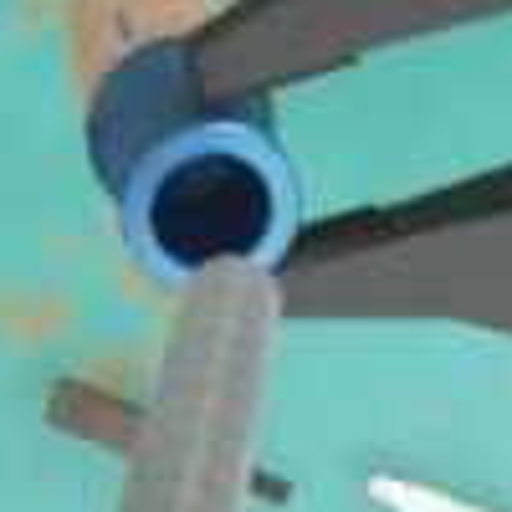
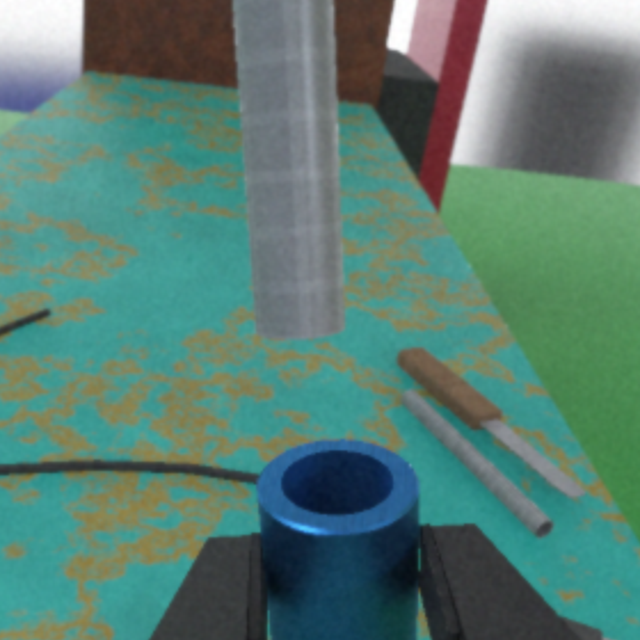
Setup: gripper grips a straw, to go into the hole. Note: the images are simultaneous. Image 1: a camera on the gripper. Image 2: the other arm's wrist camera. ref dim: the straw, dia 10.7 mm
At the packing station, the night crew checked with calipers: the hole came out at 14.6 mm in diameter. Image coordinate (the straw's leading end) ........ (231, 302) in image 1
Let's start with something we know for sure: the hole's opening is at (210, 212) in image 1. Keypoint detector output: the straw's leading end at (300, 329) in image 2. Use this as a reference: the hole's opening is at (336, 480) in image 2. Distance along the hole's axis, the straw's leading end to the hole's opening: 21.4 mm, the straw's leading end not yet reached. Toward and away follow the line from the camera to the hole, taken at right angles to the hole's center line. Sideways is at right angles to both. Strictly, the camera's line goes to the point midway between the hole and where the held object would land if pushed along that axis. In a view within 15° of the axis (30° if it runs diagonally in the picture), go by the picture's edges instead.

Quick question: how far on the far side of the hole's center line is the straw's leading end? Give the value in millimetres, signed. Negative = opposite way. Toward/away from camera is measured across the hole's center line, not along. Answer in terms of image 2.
0.9
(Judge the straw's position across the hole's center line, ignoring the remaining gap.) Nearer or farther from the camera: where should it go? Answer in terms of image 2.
nearer
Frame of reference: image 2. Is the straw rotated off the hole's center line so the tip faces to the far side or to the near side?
Near side
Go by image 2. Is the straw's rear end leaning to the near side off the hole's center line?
No
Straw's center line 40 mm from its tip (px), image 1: (190, 469)
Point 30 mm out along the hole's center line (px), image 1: (243, 296)
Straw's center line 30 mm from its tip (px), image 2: (286, 62)
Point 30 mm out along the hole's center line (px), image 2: (328, 261)
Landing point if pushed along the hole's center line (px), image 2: (308, 477)
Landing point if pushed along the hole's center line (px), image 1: (209, 242)
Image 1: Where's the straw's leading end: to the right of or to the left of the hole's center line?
Left
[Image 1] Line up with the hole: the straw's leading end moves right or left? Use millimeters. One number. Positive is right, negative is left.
1.4
